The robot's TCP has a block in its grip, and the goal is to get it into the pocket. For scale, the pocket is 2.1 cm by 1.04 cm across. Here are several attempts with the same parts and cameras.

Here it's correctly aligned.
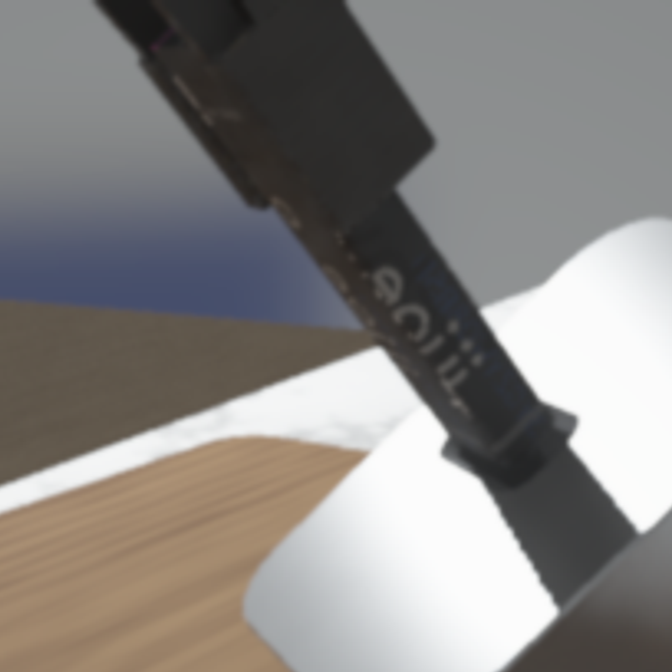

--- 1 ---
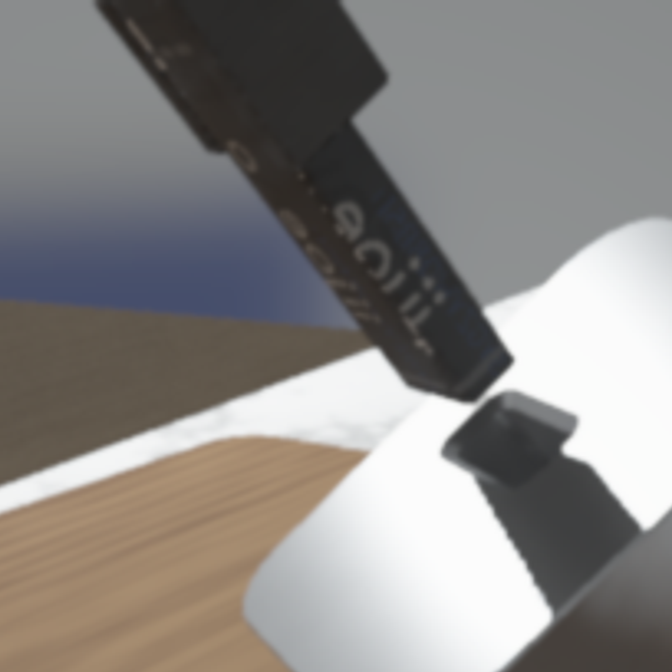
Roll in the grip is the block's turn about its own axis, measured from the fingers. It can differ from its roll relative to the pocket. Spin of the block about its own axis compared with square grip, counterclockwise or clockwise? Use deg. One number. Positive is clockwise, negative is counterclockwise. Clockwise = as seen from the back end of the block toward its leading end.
-4
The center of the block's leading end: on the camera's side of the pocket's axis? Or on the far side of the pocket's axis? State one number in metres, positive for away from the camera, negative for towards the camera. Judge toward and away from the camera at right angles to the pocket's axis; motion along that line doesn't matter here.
0.0049
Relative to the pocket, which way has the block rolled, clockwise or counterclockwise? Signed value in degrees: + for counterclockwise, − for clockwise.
4
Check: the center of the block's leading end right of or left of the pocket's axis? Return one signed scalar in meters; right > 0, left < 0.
0.0000
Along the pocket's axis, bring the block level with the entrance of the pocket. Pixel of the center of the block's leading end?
[495, 423]
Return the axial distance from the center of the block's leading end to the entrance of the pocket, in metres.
0.0092 m

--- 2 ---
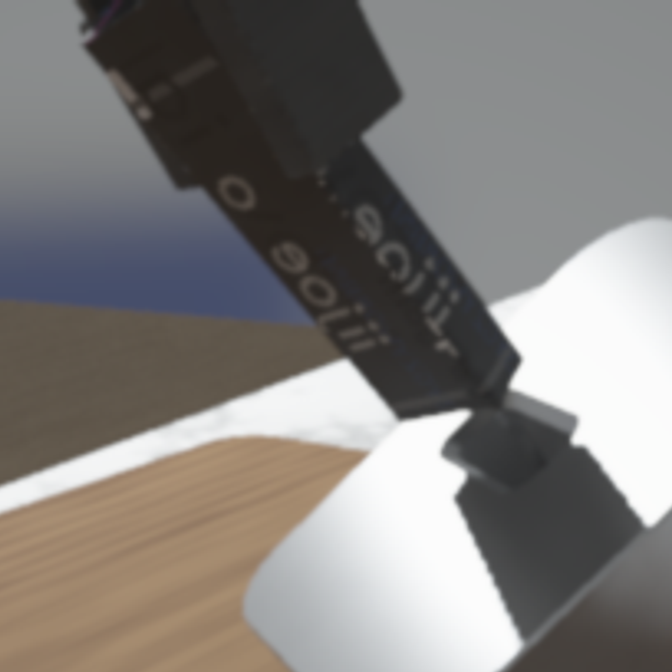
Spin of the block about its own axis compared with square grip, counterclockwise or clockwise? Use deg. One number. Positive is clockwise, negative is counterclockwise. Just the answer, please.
-14
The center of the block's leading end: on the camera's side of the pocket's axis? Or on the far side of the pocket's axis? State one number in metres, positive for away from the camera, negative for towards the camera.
0.0041
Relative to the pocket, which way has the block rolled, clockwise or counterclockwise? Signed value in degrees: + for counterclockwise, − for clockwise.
27
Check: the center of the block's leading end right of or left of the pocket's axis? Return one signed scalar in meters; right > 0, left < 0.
-0.0013
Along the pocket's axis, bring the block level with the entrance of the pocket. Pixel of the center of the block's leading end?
[490, 431]
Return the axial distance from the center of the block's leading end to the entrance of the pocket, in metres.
0.0075 m

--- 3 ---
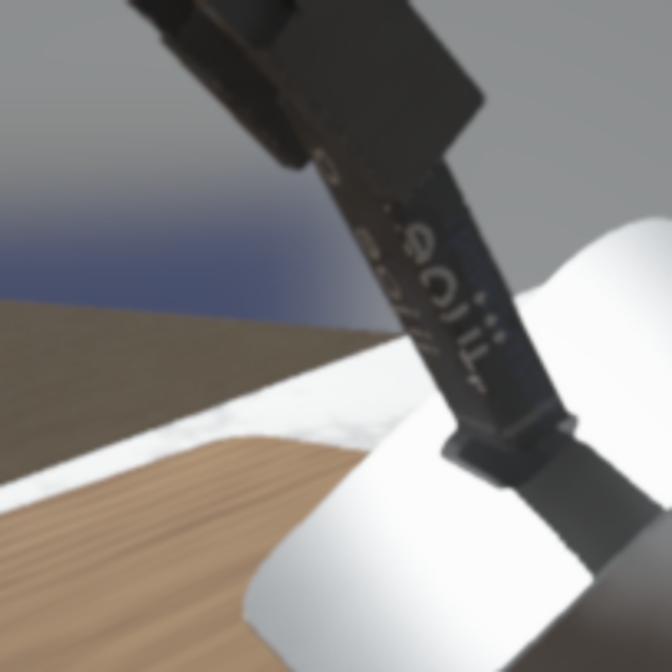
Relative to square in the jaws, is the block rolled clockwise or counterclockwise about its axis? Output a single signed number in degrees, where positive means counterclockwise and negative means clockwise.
-1
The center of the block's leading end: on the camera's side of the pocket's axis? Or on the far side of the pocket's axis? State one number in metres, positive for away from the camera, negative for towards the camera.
-0.0025
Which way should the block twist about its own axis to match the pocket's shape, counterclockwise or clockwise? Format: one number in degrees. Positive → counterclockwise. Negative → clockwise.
0
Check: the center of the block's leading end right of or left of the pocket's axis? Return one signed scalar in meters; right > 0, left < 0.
0.0017
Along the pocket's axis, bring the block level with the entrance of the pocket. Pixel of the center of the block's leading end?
[522, 436]
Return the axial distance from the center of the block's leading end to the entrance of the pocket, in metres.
0.0025 m

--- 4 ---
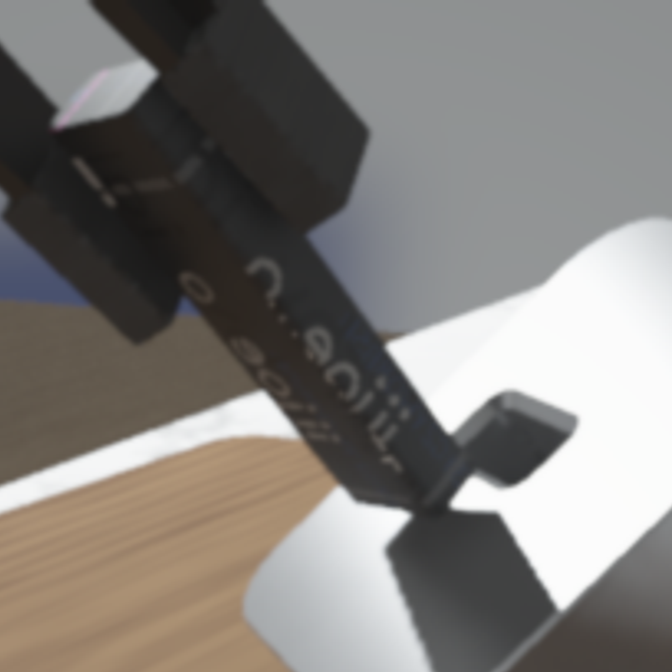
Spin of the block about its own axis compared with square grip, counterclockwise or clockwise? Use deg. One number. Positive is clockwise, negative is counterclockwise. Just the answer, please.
30
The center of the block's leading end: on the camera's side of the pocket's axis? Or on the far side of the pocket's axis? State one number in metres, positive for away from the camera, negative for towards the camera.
-0.0017
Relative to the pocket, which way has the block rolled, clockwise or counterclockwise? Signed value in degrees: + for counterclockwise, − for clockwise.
16
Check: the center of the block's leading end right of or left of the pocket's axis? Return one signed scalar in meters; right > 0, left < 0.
-0.0136
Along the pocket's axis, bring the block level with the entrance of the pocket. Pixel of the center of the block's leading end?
[428, 506]
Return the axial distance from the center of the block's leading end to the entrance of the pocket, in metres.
0.0039 m

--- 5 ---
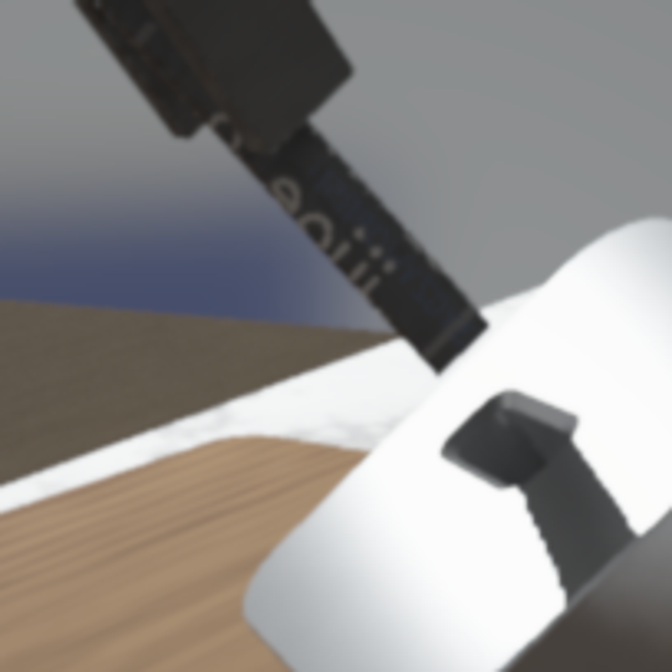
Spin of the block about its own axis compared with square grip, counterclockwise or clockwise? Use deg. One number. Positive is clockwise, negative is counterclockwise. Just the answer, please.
15
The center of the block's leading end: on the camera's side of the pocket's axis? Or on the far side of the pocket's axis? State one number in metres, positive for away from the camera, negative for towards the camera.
0.0042
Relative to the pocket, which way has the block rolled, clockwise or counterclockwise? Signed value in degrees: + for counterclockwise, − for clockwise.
-15
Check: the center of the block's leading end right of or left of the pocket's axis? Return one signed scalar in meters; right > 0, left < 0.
0.0023
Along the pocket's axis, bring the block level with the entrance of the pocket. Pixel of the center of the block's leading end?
[511, 414]
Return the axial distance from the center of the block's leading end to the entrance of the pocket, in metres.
0.0118 m
